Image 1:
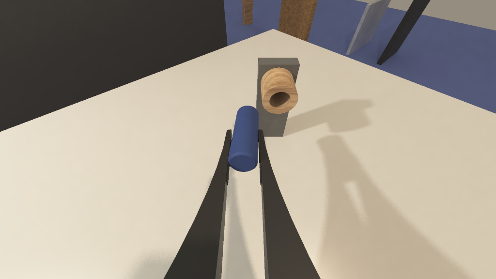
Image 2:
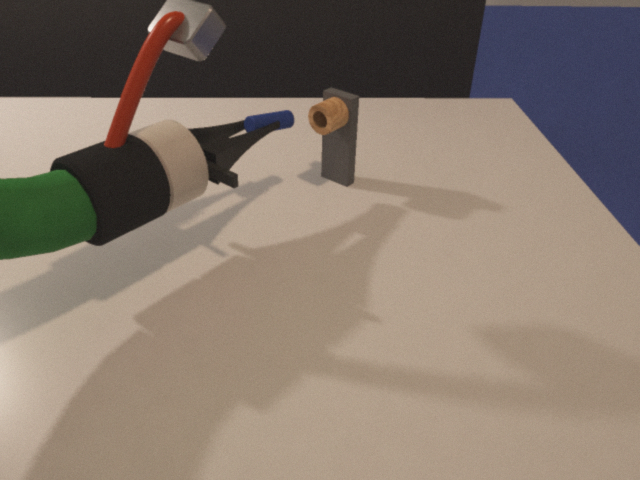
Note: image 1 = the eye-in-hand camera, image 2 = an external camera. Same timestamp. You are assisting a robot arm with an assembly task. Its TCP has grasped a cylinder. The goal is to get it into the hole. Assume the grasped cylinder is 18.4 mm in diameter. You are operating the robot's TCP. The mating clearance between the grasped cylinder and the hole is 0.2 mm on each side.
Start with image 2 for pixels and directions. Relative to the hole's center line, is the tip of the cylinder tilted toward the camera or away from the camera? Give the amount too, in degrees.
Away, 2°

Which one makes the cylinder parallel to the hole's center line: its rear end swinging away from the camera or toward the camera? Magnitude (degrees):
Away, 2°

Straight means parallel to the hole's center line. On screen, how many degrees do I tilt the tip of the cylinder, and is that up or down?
10°, up

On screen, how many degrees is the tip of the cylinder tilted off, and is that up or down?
10°, down

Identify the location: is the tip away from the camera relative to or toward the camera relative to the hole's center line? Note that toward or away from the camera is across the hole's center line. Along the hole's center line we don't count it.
Away

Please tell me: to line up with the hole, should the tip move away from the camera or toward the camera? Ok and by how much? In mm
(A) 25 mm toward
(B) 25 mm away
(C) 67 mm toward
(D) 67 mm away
A
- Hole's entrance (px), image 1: (280, 100)
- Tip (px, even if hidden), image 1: (247, 114)
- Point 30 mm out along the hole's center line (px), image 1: (284, 125)
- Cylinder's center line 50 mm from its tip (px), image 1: (243, 158)
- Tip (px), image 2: (289, 118)
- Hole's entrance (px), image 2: (319, 120)
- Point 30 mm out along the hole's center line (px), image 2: (300, 129)
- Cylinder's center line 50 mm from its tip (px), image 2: (252, 125)
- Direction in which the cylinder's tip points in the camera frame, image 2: [0.67, -0.27, 0.69]
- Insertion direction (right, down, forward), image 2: [0.63, -0.43, 0.64]
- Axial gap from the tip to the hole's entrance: 15 mm
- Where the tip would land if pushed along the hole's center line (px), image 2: (298, 114)
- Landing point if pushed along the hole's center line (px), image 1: (247, 102)

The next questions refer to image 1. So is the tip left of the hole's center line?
Yes

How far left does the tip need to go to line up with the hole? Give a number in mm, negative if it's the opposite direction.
-28
